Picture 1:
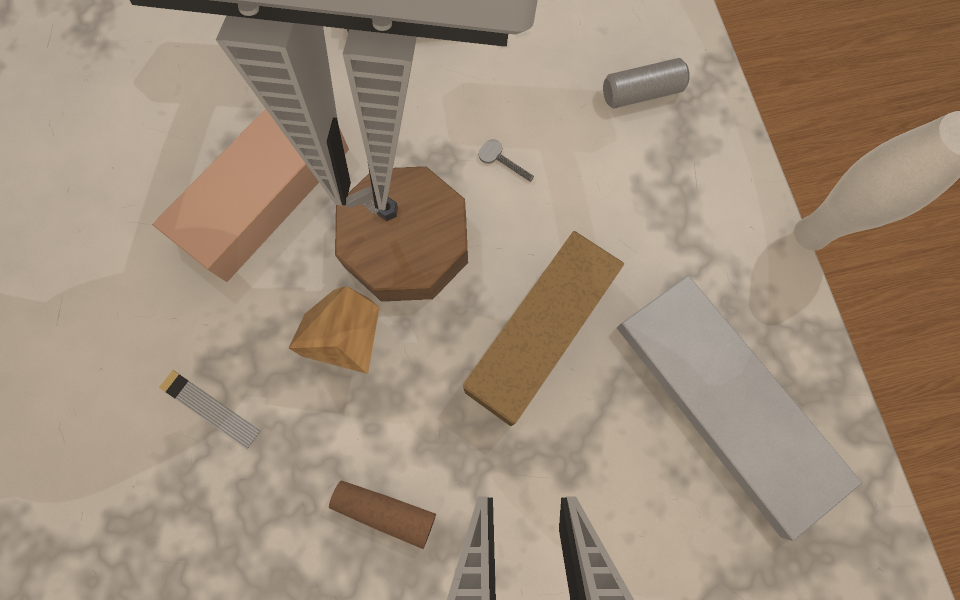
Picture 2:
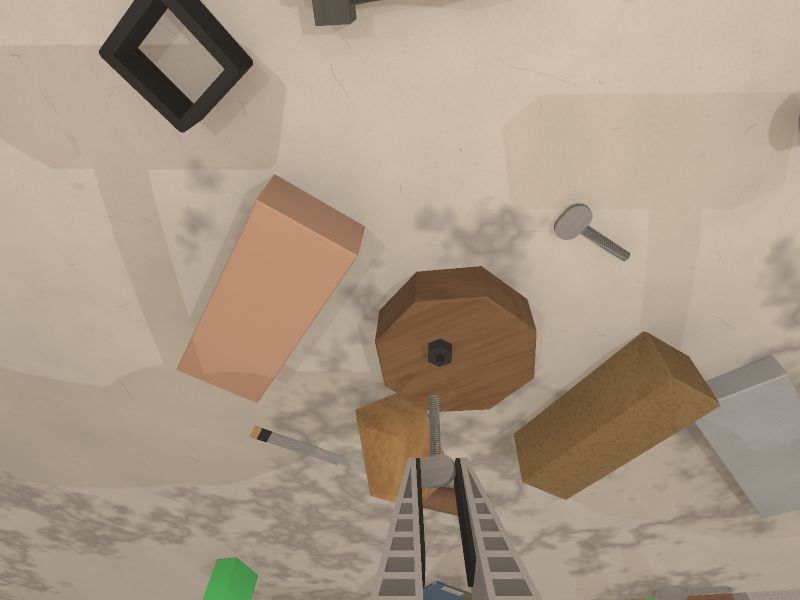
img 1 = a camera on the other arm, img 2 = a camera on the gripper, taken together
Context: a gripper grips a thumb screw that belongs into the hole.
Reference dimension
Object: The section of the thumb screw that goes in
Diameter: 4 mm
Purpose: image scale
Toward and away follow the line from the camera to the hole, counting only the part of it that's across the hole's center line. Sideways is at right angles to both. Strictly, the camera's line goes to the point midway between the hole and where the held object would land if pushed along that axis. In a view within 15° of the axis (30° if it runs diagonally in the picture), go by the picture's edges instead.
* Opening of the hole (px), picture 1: (386, 206)
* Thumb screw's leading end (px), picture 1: (374, 209)
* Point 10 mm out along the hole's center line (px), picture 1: (382, 197)
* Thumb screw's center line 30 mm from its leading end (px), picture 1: (360, 195)
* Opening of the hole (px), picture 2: (439, 358)
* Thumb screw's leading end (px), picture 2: (433, 397)
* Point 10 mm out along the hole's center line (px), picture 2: (440, 377)
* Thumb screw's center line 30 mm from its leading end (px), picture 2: (436, 478)
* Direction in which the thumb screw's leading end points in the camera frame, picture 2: [0.02, -0.77, 0.64]
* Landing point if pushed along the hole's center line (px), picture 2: (433, 371)
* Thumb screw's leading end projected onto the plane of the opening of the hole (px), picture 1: (379, 221)
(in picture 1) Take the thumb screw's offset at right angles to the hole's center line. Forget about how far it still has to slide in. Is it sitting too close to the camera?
Yes
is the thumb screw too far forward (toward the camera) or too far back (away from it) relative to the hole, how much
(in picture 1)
too far forward, 5.8 mm
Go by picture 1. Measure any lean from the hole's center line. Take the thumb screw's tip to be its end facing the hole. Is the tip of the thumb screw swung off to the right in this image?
Yes.
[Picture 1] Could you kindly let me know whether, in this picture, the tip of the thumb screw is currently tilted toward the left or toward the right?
The tip is tilted toward the right.
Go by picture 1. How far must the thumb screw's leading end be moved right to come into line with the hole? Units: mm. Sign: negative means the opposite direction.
+5.6
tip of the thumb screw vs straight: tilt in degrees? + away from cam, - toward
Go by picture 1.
+13°
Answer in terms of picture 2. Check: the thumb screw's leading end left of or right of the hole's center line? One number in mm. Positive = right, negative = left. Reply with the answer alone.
-2.6
